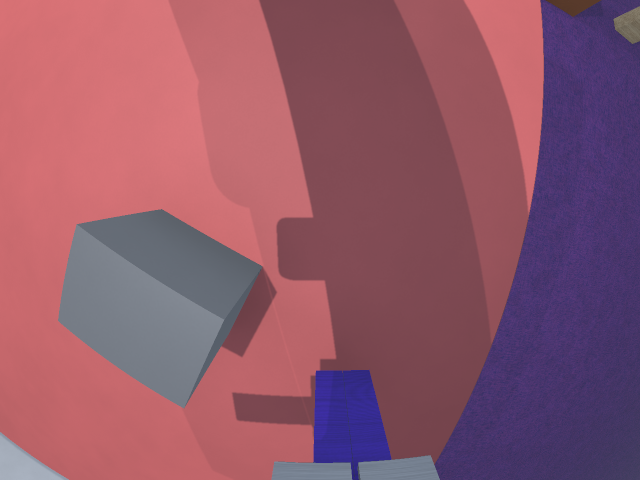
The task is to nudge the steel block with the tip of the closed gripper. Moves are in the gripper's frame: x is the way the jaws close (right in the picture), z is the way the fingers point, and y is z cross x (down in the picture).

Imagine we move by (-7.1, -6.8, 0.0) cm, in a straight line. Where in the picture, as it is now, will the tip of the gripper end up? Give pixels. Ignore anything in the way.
(174, 237)

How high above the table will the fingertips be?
1.4 cm

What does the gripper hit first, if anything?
The steel block
